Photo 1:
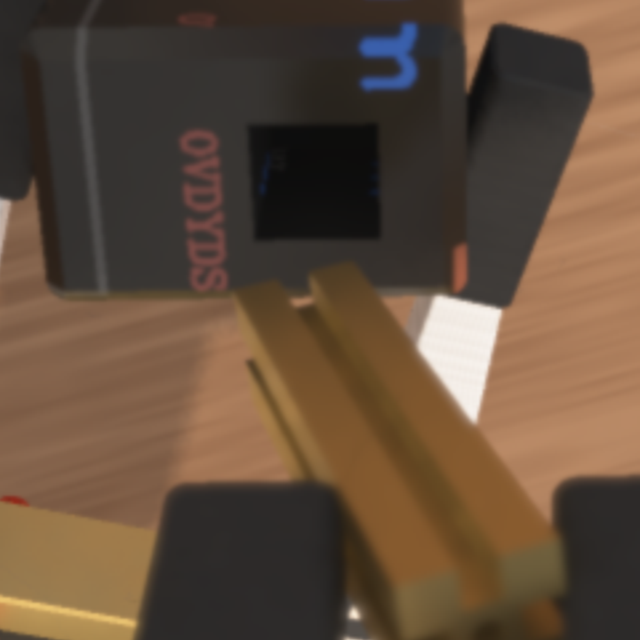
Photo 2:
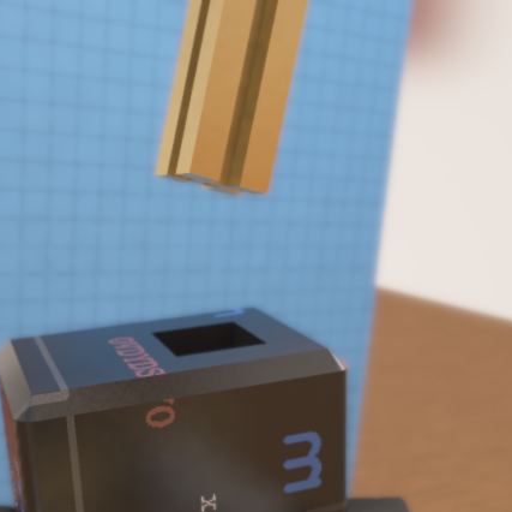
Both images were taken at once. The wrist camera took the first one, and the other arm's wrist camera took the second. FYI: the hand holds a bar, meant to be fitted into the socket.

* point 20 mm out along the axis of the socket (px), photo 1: [299, 293]

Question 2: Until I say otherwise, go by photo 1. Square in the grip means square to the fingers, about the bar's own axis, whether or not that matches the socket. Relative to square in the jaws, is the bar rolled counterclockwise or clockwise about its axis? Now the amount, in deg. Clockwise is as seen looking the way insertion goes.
7° counterclockwise

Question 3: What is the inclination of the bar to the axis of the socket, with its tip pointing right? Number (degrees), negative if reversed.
-16

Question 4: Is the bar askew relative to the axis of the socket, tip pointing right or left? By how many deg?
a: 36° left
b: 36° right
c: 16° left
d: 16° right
c
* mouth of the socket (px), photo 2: [207, 337]
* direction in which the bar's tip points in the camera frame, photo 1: [-0.33, -0.27, 0.91]
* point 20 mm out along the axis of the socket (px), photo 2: [199, 178]
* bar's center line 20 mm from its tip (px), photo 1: [368, 438]
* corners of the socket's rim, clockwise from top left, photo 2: [150, 332], [233, 321], [267, 343], [176, 357]
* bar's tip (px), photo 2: [210, 184]
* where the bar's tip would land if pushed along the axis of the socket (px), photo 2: [217, 345]

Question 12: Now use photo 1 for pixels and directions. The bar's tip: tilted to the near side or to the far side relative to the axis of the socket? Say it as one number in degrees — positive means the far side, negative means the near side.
10

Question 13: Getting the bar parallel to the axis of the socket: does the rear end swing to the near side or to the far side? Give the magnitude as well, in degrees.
10° to the far side
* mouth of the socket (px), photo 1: [315, 182]

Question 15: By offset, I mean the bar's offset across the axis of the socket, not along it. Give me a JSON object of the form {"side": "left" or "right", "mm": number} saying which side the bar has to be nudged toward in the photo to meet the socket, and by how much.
{"side": "left", "mm": 0.6}
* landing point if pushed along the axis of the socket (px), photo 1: [316, 220]
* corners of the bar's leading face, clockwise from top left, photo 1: [232, 290], [352, 260], [369, 370], [252, 401]

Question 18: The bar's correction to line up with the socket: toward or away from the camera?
Toward

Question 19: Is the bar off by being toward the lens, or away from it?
Away from the lens, 3.8 mm.

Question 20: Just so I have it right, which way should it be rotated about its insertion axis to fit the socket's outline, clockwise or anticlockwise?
Clockwise

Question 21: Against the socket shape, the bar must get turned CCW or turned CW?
CW
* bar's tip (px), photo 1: [302, 330]

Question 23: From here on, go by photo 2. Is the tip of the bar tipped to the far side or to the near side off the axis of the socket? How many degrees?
13° to the near side

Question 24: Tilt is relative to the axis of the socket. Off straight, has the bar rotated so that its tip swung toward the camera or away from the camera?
Toward the camera
